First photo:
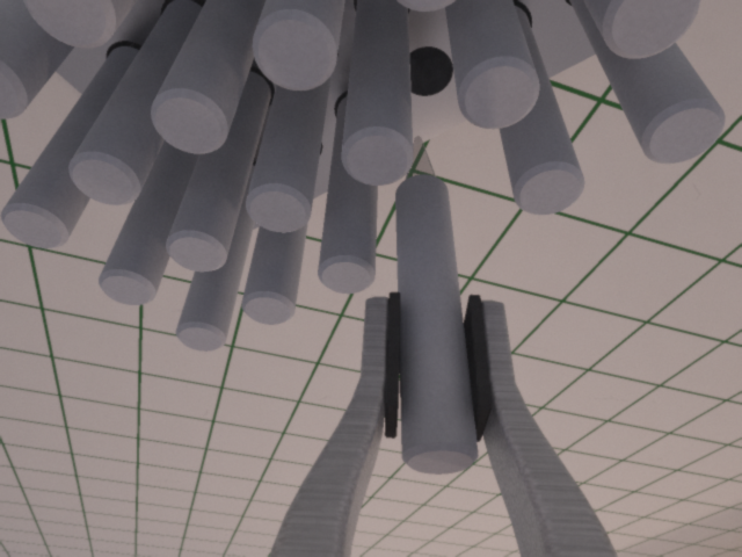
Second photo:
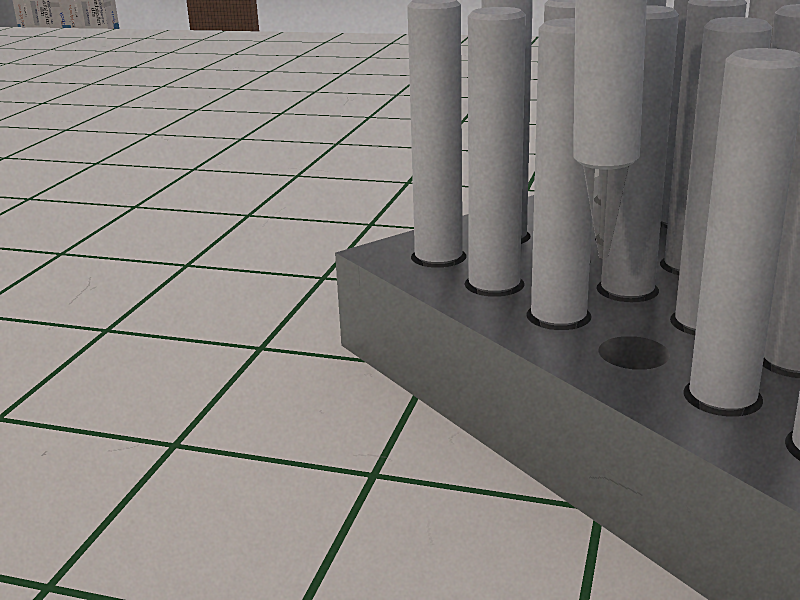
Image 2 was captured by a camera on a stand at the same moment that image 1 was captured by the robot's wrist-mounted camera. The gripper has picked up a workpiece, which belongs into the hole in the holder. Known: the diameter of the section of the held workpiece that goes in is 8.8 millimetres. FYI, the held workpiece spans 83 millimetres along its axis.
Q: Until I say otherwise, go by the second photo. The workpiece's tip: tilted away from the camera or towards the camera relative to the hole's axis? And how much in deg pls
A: Away, 1°

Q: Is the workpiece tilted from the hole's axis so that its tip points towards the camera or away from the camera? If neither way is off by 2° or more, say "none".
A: none

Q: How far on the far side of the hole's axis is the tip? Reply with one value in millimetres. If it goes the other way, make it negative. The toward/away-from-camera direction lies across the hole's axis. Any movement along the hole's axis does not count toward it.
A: 1

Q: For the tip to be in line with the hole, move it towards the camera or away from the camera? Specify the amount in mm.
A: Towards, 1 mm
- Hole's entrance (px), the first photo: x=426, y=72
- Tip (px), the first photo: x=417, y=138
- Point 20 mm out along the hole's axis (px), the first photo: x=429, y=114
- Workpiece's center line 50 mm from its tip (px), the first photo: x=428, y=297
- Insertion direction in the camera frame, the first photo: [0.03, -0.76, 0.65]
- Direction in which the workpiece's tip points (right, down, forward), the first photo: [0.01, -0.78, 0.63]
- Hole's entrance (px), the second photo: x=633, y=352
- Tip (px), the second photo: x=603, y=257
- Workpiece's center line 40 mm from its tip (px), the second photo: x=609, y=52
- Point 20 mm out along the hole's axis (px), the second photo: x=641, y=262
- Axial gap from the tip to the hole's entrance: 20 mm
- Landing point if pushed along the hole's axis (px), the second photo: x=597, y=348
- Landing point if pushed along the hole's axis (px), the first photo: x=415, y=95
